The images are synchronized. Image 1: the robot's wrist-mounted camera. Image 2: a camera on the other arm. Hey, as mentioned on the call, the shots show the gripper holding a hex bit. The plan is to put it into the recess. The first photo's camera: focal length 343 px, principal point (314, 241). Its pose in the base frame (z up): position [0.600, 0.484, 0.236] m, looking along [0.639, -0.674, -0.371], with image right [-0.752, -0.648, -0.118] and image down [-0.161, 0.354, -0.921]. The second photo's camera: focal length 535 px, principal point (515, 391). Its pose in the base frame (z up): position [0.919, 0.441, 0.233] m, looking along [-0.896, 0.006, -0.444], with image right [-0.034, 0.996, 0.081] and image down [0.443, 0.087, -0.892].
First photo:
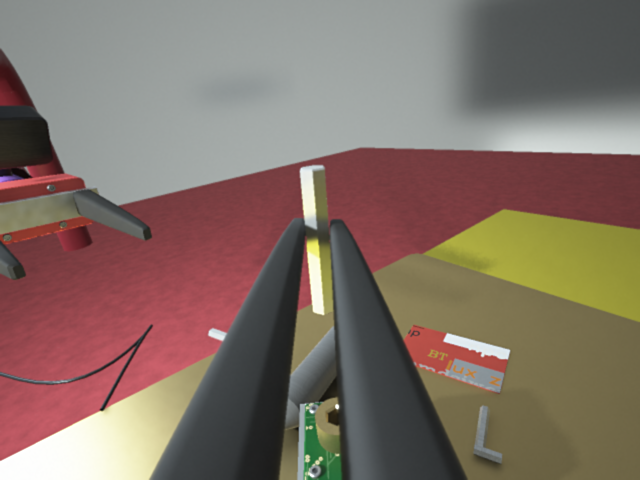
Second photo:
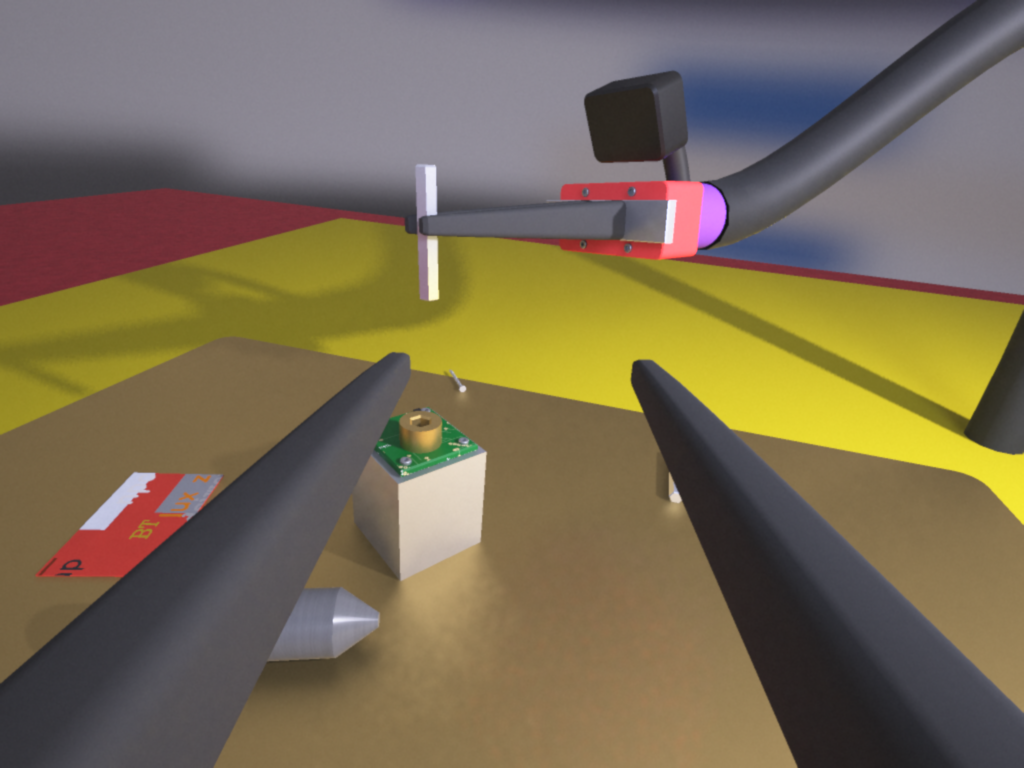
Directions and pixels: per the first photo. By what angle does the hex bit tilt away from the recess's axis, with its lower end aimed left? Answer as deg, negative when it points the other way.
2.3
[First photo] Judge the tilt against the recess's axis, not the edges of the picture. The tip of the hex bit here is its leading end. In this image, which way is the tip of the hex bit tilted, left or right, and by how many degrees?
Left, 2.3 degrees
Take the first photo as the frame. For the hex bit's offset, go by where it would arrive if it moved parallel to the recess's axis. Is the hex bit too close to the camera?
Yes.
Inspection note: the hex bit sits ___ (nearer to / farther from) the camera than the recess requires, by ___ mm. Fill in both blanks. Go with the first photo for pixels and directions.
Nearer to, 4.6 mm
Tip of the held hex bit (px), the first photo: (323, 309)
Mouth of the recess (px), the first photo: (336, 415)
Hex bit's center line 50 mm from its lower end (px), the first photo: (314, 186)
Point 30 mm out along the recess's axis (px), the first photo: (330, 366)
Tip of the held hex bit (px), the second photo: (429, 298)
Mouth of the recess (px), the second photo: (420, 420)
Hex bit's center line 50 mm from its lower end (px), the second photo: (426, 182)
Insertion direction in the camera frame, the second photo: [-0.08, 0.89, 0.44]
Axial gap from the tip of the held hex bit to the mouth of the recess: 63.4 mm
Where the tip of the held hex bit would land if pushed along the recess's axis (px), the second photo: (428, 418)
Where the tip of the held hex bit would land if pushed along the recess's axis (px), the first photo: (338, 423)
